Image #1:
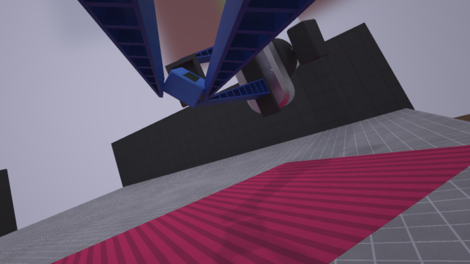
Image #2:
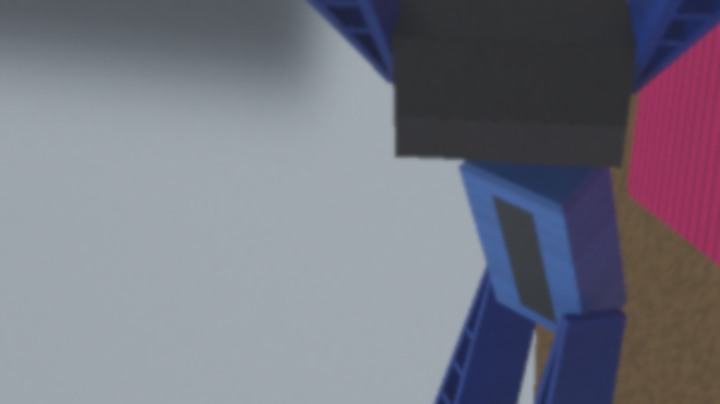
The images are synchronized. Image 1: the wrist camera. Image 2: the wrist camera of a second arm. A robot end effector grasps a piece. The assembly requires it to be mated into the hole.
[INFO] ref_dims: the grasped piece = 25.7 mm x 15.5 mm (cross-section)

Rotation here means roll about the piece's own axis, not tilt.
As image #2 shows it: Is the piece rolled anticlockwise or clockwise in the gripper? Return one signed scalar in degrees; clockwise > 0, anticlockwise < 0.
-25
